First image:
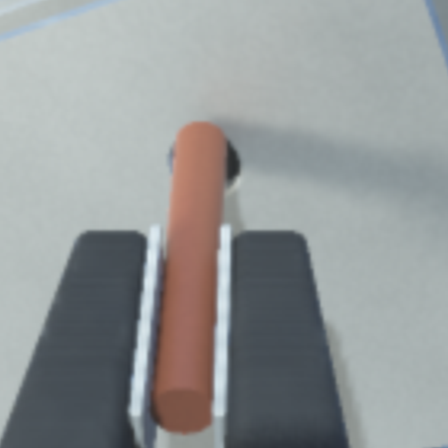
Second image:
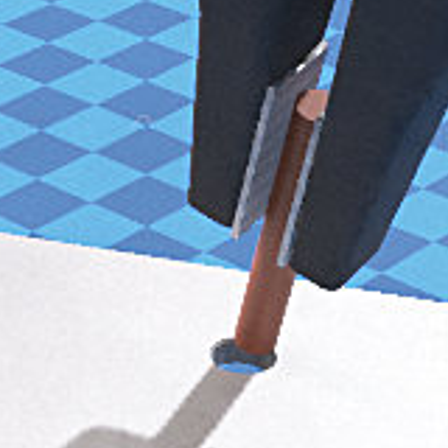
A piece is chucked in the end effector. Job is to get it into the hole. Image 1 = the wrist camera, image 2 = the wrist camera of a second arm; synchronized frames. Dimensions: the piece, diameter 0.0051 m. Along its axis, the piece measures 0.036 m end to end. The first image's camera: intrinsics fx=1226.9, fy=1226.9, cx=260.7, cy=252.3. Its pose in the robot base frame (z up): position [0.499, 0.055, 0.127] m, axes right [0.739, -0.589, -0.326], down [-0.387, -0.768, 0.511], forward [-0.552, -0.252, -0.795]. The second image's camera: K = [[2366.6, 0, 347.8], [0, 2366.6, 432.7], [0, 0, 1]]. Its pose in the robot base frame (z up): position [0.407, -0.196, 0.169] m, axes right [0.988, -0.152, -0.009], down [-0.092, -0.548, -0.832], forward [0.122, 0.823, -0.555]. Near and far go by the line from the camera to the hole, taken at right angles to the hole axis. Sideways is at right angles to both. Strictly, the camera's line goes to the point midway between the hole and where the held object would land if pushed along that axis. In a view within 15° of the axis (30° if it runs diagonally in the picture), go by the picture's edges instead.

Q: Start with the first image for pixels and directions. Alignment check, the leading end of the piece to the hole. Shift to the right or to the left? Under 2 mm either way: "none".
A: none

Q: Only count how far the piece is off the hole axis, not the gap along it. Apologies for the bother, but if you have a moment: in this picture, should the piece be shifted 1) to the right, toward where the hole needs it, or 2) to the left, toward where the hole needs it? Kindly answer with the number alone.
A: 1

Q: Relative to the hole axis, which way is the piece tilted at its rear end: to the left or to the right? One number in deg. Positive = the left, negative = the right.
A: -15.7

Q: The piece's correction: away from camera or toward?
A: Away from the camera.

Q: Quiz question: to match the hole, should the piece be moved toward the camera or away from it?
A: Away from it

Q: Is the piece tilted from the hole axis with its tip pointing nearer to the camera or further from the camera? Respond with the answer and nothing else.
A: Nearer

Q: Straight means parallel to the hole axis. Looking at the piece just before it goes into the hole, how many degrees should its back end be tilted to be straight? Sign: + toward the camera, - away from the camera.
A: +2.3°
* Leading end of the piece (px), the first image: [201, 142]
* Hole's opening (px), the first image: [205, 165]
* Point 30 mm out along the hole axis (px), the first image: [109, 323]
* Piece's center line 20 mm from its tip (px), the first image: [192, 273]
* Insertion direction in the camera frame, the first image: [0.22, -0.49, 0.84]
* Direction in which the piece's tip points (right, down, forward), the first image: [0.00, -0.64, 0.77]
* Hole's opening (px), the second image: [243, 355]
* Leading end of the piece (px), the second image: [255, 338]
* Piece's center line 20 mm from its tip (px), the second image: [288, 216]
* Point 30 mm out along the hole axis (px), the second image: [266, 122]
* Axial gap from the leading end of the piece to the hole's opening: 0.9 mm
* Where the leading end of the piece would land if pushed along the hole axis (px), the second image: [254, 344]
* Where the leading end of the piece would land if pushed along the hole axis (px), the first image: [203, 139]

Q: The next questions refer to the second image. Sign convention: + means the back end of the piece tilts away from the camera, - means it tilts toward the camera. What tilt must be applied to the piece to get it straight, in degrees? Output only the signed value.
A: +14.5

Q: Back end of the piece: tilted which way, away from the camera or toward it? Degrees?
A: Toward the camera, 14.5°

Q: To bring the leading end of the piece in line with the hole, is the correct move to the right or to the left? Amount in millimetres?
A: 1.2 mm left

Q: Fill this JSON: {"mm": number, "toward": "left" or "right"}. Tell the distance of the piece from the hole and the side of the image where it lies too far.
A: {"mm": 1.2, "toward": "right"}
